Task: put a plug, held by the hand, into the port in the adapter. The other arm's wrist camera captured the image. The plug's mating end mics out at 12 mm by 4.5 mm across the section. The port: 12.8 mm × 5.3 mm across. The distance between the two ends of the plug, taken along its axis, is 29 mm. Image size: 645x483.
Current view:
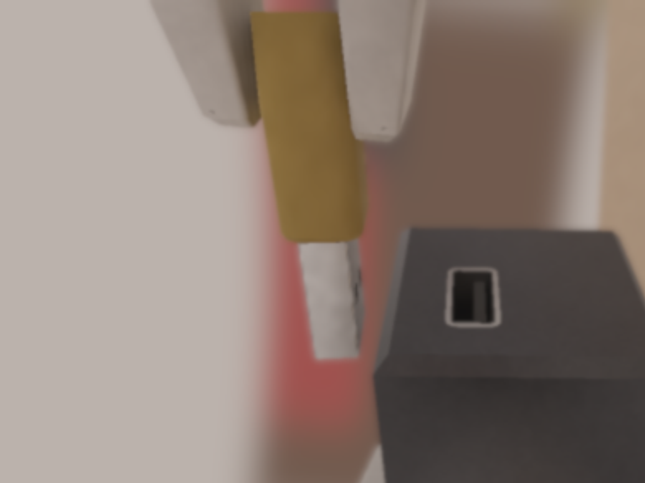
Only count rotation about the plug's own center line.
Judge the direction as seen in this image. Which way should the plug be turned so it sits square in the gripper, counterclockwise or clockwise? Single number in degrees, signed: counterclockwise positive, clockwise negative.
-8

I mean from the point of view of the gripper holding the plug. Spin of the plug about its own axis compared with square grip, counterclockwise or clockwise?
counterclockwise
